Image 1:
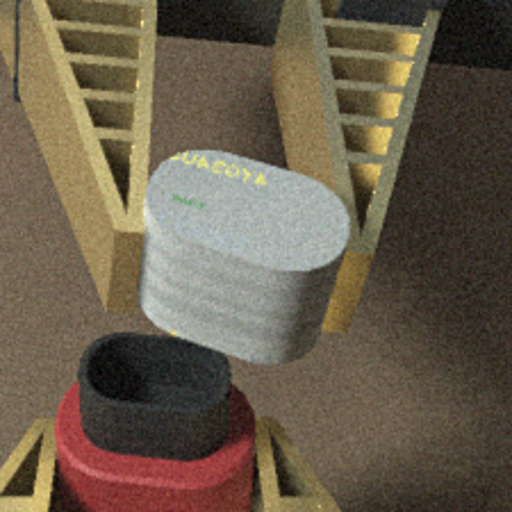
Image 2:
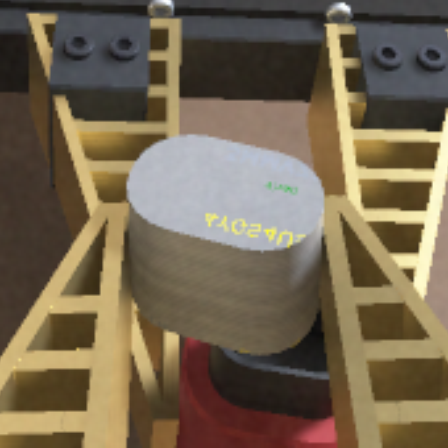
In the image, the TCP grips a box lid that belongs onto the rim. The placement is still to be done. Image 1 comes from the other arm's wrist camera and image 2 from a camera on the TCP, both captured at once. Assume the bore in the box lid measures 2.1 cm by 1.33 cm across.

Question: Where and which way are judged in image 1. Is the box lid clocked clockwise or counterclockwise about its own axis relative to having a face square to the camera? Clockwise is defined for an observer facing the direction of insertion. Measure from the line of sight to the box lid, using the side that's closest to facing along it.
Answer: Clockwise
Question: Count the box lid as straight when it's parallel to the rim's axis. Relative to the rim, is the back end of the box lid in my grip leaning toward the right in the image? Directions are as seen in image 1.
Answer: Yes
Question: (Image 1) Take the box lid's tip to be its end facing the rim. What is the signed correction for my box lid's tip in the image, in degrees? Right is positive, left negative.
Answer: 5°
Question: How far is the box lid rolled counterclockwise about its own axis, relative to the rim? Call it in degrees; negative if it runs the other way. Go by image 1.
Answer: -12
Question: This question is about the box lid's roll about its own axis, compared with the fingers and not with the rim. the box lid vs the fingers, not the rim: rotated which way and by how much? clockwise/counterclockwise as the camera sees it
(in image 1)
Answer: clockwise, 19°
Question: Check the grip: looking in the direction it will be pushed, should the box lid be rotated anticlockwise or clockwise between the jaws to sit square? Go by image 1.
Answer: It should be rotated anticlockwise between the jaws.
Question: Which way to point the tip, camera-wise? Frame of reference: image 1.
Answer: Toward the camera.
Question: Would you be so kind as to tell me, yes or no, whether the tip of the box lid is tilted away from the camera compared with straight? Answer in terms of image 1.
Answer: Yes
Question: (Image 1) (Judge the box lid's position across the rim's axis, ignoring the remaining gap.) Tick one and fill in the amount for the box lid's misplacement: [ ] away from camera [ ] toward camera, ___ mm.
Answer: Away from camera, 2.3 mm
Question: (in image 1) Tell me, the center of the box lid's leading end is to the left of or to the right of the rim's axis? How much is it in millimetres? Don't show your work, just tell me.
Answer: 9.5 mm right
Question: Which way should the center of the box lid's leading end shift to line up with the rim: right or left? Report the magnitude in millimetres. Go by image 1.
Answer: 9.5 mm left
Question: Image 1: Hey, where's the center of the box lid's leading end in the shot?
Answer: (229, 300)
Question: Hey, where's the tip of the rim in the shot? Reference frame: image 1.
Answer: (154, 370)
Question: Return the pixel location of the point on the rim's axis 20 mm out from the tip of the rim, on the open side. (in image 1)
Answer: (152, 252)
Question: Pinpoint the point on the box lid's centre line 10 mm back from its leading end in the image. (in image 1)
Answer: (239, 246)
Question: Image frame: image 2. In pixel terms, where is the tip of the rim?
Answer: (288, 328)
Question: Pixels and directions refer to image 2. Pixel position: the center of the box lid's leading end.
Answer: (224, 290)
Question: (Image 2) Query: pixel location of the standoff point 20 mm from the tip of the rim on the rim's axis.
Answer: (308, 230)
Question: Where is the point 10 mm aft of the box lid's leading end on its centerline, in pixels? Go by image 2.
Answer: (224, 231)
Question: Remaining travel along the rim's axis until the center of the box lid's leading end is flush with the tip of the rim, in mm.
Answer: 10.3 mm
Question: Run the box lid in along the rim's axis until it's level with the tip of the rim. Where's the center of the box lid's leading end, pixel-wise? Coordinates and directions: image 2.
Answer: (217, 340)
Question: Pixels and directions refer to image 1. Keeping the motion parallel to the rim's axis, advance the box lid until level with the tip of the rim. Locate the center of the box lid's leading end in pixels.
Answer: (227, 358)
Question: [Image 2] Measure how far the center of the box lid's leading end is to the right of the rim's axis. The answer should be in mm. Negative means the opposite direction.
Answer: -8.9
